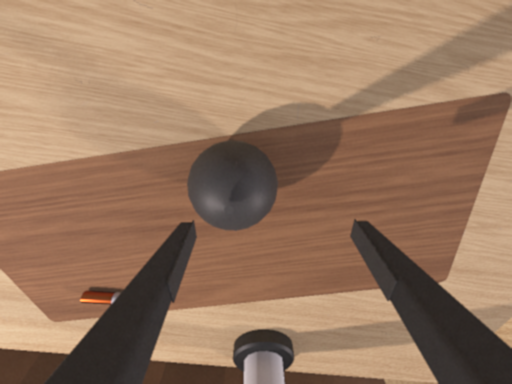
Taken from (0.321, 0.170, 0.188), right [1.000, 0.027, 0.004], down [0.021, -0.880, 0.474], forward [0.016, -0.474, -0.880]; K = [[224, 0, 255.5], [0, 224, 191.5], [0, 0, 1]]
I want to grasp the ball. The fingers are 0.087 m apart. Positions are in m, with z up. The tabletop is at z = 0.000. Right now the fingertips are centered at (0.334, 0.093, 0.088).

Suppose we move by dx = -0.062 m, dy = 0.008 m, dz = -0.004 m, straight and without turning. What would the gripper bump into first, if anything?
Nothing

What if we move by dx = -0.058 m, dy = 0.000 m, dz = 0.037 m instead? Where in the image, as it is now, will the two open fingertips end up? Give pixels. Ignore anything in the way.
(31, 281) and (244, 280)

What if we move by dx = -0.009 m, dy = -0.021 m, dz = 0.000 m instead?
(184, 256) and (329, 255)

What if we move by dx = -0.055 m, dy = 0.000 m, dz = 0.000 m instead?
(95, 226) and (252, 225)

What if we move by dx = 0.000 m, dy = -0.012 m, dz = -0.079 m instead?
(217, 185) and (315, 184)
